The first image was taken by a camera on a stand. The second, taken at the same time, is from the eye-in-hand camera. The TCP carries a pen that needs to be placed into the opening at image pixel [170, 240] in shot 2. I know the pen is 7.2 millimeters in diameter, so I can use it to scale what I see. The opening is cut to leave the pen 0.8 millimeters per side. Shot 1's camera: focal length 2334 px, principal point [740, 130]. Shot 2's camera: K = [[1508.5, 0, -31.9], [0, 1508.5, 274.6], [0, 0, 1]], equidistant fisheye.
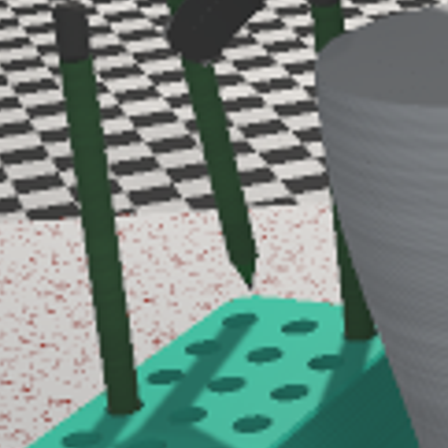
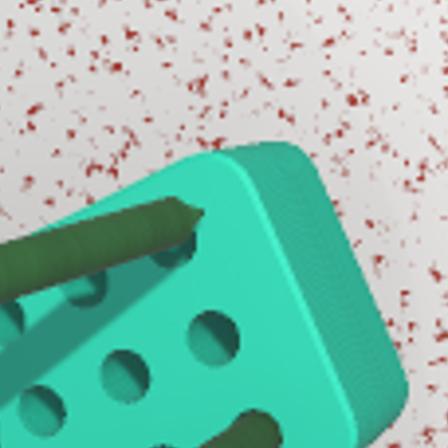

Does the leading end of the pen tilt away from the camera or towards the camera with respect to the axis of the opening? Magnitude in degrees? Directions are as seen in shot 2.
towards, 9°
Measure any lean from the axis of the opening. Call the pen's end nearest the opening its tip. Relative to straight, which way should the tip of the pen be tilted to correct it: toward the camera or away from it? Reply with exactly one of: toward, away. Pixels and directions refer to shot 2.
away
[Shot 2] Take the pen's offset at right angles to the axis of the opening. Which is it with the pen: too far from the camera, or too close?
Too close to the camera, 8.3 mm.
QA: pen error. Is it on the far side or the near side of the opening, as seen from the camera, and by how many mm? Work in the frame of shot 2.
Near side, 8.3 mm
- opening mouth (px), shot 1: [240, 320]
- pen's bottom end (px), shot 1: [251, 289]
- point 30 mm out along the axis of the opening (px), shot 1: [226, 205]
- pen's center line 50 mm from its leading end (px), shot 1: [208, 109]
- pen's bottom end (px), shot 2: [203, 212]
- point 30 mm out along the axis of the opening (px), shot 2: [88, 265]
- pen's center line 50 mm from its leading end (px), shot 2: [2, 272]
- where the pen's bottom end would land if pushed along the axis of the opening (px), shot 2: [213, 209]
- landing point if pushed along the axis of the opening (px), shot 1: [253, 306]
